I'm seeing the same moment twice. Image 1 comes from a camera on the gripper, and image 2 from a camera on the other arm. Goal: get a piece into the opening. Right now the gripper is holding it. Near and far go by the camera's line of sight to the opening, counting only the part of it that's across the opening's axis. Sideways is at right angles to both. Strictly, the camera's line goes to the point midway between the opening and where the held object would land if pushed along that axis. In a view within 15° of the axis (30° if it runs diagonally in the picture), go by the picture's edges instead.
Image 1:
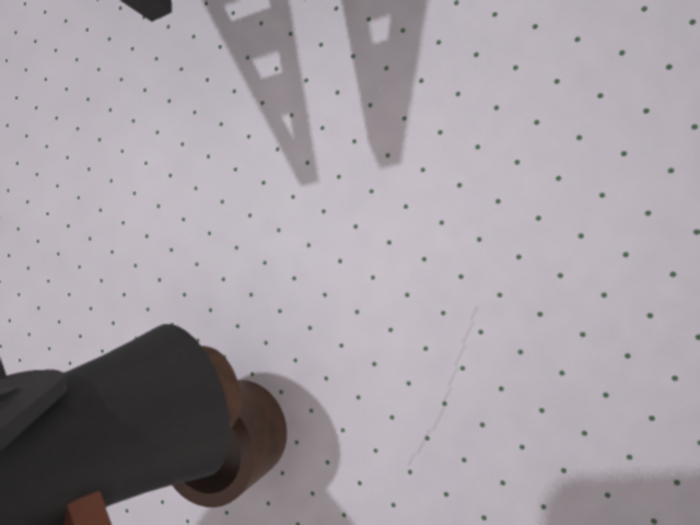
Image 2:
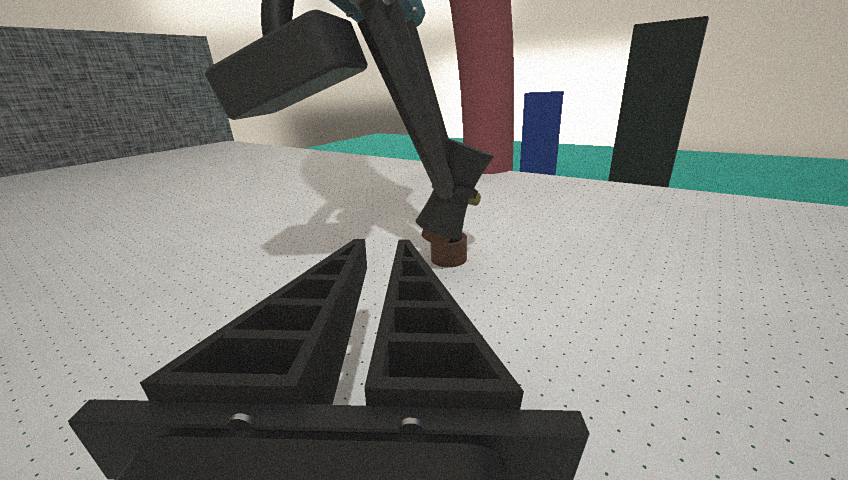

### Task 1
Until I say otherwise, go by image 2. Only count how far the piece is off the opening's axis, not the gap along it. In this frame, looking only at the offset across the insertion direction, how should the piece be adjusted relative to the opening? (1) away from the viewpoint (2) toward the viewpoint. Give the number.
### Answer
1
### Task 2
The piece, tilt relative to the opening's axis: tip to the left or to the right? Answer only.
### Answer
Left
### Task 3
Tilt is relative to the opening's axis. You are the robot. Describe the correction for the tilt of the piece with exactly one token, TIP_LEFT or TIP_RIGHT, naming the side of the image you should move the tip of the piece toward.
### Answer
TIP_RIGHT
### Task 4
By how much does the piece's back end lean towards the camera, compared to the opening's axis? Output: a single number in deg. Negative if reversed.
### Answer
-5.4
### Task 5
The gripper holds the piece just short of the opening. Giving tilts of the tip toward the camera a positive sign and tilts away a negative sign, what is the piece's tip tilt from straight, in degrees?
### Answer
+5.4°
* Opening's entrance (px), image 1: (204, 451)
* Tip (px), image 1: (215, 386)
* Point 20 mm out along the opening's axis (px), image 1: (138, 490)
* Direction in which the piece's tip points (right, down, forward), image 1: [0.63, -0.15, 0.76]
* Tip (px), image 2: (434, 239)
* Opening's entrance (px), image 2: (448, 237)
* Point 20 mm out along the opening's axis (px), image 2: (447, 209)
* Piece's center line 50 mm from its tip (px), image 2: (463, 163)
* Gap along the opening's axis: 5.6 mm
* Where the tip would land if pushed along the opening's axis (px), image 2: (434, 247)
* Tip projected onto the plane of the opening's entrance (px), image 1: (230, 380)
